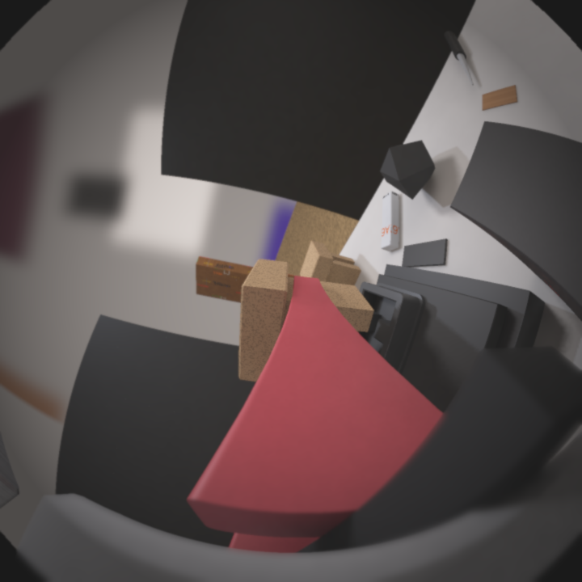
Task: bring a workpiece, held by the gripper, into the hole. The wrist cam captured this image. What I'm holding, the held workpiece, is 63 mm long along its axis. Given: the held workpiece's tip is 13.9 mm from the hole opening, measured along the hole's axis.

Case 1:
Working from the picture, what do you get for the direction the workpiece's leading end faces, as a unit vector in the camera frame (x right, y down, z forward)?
[0.99, 0.12, 0.04]
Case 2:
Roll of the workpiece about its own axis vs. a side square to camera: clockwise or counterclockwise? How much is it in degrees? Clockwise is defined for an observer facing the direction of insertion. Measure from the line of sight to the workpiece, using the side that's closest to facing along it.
clockwise, 27°
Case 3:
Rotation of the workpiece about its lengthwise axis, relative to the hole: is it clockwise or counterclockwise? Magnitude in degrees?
clockwise, 12°
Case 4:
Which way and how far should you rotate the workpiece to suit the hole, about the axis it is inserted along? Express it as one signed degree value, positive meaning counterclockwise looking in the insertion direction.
+12°
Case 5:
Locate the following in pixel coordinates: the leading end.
(355, 325)
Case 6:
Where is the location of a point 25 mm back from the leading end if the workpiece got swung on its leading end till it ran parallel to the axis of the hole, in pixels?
(317, 319)
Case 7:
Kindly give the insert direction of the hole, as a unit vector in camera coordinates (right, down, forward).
[0.96, 0.19, 0.23]
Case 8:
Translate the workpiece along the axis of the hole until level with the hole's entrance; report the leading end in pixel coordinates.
(374, 328)
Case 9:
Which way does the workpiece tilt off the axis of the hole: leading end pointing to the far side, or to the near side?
near side
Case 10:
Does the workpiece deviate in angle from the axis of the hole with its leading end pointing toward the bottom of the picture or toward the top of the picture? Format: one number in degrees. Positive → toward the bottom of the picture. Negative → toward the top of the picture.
-3
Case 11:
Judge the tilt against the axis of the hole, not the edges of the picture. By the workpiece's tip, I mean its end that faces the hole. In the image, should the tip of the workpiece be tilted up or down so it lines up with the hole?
down
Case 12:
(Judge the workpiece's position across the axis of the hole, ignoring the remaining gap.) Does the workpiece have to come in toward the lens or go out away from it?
out
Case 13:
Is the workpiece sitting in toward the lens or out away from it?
in
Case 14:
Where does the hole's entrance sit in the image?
(369, 324)
